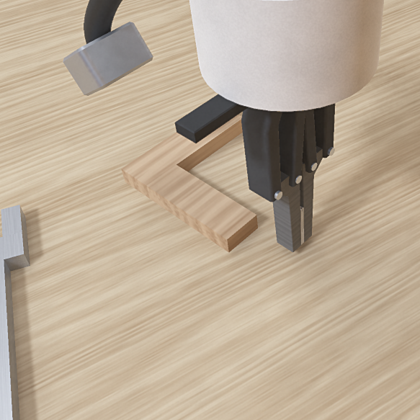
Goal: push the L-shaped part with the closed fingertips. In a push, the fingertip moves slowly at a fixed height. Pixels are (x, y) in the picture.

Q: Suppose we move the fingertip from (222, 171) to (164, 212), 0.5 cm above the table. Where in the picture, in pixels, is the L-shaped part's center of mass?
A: (192, 173)

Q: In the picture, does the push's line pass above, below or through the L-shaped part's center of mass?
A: Below it

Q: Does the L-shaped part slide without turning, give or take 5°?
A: No.
